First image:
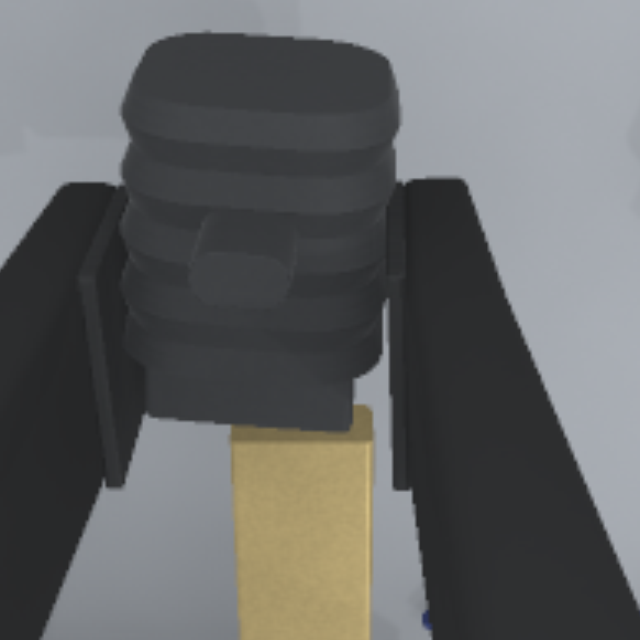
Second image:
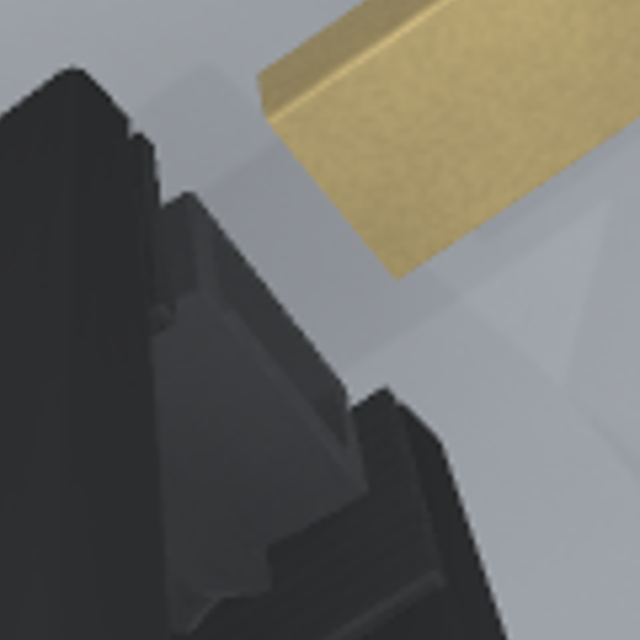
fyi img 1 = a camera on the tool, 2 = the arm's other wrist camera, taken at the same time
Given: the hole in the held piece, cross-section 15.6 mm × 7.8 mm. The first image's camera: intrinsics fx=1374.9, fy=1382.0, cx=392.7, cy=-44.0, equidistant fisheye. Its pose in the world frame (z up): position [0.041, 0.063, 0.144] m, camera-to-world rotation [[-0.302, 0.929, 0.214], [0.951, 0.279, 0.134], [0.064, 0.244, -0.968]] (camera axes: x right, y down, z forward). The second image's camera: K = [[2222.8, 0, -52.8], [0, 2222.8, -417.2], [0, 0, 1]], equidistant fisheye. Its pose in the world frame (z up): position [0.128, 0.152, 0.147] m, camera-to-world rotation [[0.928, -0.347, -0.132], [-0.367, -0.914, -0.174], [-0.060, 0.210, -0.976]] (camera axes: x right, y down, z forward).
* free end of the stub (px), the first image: (301, 423)
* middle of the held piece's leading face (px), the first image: (252, 395)
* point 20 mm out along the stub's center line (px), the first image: (300, 255)
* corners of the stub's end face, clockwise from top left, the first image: (232, 405), (371, 405), (374, 442), (229, 442)
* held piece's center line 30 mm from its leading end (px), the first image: (263, 111)
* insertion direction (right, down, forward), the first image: [-0.02, 0.97, 0.24]
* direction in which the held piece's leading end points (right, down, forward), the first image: [-0.07, 0.97, 0.24]
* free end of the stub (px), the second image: (327, 177)
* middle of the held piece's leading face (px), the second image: (280, 340)
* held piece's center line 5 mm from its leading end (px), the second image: (212, 379)
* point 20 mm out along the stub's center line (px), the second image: (74, 340)
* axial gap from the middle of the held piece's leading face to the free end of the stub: 7.5 mm
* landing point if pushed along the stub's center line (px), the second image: (380, 276)
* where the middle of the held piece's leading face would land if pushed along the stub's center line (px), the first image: (254, 457)
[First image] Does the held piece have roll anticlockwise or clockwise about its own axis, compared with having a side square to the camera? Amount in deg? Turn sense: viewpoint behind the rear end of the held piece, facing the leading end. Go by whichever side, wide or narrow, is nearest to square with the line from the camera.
clockwise, 4°
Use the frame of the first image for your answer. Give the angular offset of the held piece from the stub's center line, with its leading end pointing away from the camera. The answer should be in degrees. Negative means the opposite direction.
0
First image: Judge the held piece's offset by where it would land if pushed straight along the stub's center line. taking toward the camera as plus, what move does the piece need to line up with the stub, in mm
-6.1 mm
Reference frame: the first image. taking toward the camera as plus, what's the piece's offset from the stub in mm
+6.1 mm
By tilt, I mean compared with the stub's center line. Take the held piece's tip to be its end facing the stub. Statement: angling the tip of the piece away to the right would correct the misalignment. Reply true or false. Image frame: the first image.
true
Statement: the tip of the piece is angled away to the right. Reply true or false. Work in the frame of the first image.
false
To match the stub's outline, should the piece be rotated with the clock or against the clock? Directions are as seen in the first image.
against
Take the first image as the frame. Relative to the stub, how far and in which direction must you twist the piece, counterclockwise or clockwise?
Twist it 3° counterclockwise.
